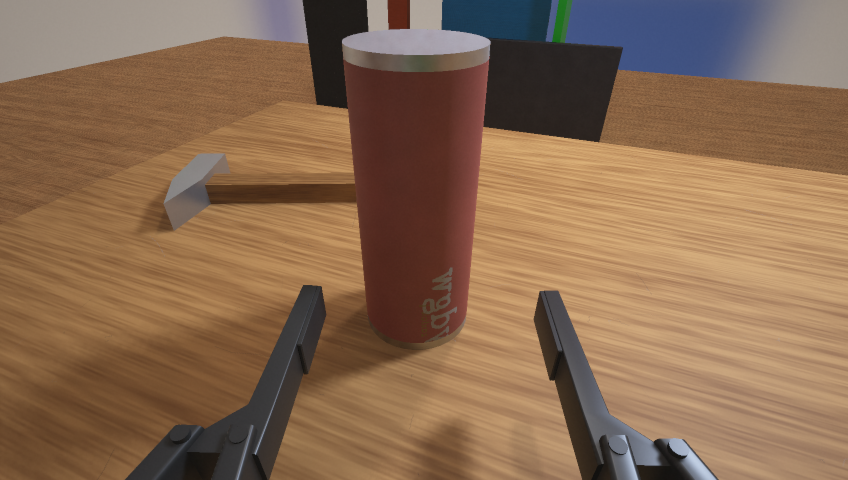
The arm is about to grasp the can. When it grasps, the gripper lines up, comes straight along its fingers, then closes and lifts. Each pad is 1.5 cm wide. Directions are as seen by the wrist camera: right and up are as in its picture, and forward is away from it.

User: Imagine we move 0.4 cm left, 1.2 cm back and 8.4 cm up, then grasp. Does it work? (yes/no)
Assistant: yes

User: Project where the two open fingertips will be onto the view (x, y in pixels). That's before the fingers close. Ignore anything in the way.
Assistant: [304, 71] and [533, 74]

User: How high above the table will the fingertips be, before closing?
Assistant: 12.4 cm

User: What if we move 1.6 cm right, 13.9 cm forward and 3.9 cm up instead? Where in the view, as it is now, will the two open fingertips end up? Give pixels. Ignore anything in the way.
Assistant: [392, 217] and [506, 220]

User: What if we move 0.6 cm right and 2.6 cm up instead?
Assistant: [340, 232] and [552, 237]

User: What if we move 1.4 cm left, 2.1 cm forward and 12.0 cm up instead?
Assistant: [302, 20] and [490, 22]

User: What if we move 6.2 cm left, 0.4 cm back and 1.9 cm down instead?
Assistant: [158, 351] and [373, 356]

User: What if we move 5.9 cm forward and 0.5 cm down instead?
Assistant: [350, 293] and [506, 296]
